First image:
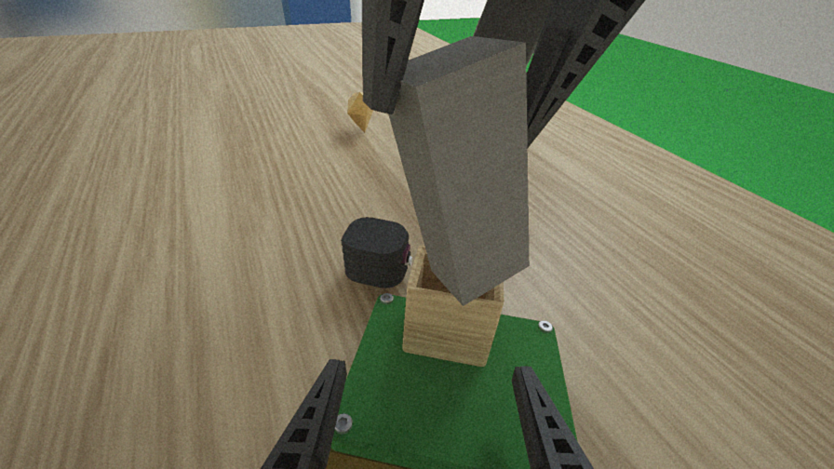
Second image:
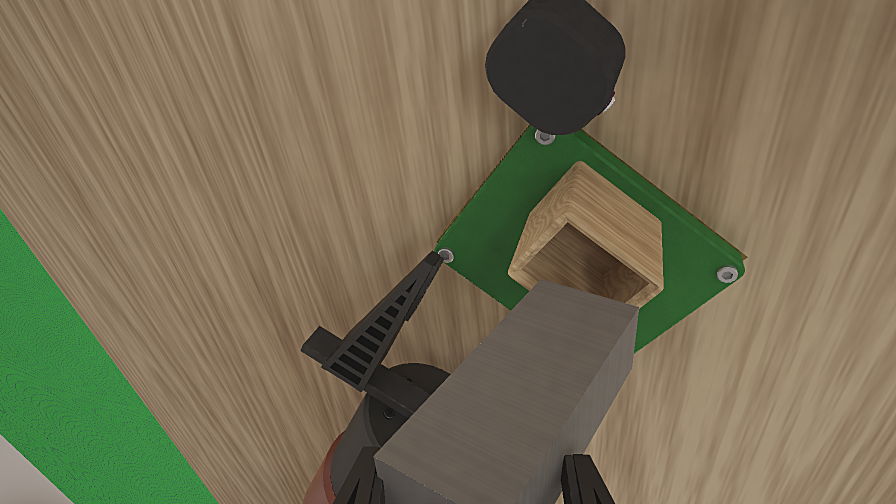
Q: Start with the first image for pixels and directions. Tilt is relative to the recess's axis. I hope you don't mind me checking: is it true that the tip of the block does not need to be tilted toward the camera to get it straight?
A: No
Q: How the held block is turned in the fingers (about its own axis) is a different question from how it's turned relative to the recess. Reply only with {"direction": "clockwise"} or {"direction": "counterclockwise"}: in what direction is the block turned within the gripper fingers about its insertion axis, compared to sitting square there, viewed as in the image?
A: {"direction": "counterclockwise"}
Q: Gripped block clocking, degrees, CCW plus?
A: +6°
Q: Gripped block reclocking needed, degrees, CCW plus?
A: -6°
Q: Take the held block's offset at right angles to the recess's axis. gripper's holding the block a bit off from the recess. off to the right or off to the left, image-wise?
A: to the right
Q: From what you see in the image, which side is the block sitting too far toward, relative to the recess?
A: The right
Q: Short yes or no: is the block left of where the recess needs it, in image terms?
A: No
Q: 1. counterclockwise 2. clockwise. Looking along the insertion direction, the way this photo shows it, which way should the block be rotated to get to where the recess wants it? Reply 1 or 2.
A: 2
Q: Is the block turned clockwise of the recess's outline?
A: No.
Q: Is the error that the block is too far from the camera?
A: No
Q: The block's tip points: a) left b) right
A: b
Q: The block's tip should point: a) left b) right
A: a
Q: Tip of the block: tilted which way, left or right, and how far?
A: 14° to the right
